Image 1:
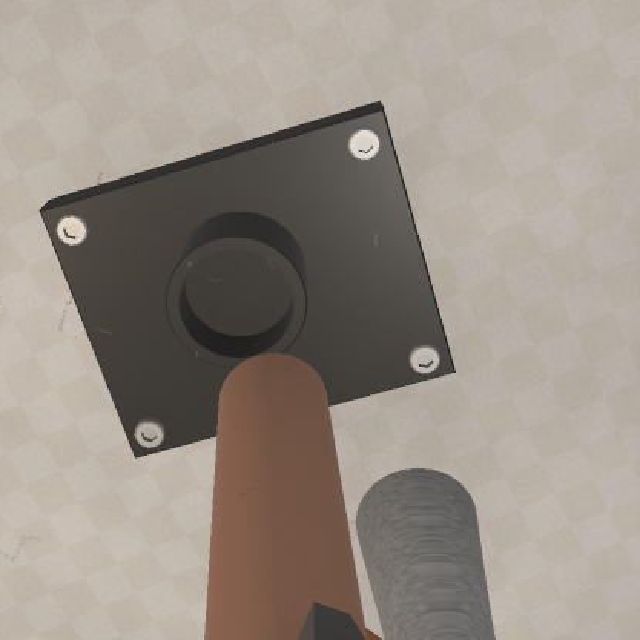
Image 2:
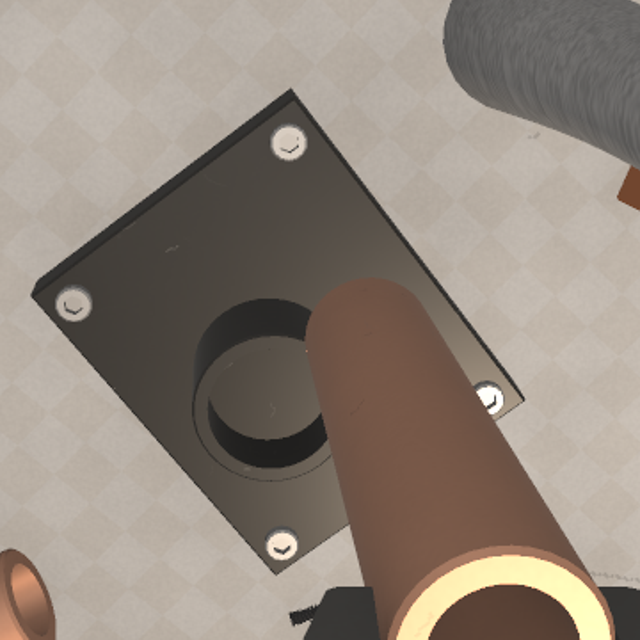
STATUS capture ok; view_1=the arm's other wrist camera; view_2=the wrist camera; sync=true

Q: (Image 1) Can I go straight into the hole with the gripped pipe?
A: Not yet. Tilt the gripped pipe's back end 3° left, pivoting on its leading end. Move the gripped pipe 8.9 mm left and 18.1 mm toward the camera. Then push it straight in.
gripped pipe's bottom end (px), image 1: (273, 402)
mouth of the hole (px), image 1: (236, 304)
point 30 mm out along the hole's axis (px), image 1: (225, 368)
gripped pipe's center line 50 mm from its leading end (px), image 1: (281, 559)
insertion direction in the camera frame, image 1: [0.01, -0.31, 0.95]
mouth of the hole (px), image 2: (272, 409)
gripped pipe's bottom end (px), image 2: (368, 339)
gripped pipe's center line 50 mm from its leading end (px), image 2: (424, 470)
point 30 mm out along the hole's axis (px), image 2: (283, 499)
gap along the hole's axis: 2.5 mm
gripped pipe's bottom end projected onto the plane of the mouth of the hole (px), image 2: (366, 333)
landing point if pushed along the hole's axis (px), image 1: (273, 397)
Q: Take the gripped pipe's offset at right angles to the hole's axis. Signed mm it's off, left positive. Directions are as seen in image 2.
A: -17.8 mm
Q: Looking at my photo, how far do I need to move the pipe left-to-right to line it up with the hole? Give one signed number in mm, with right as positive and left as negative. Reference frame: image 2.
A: -17.8 mm
